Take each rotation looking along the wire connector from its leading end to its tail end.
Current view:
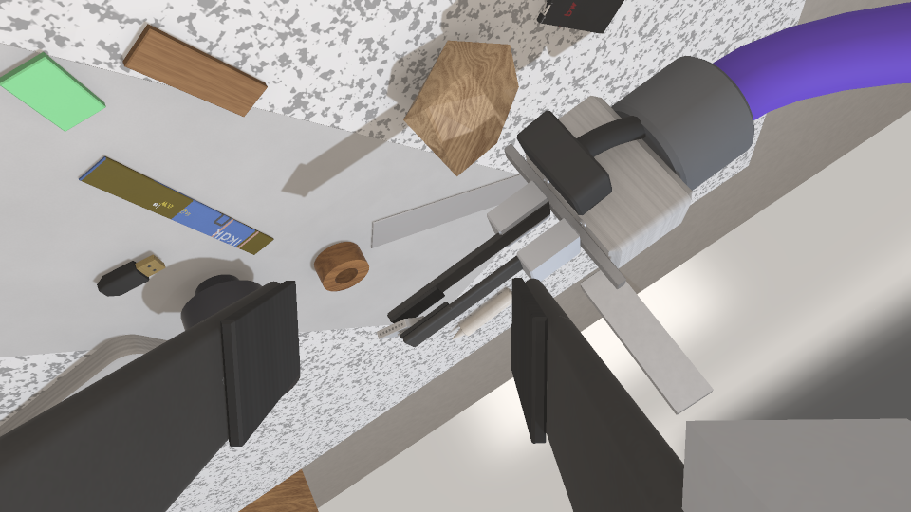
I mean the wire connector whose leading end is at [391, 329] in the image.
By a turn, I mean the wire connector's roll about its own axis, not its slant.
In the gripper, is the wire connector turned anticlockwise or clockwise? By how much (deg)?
18 degrees clockwise
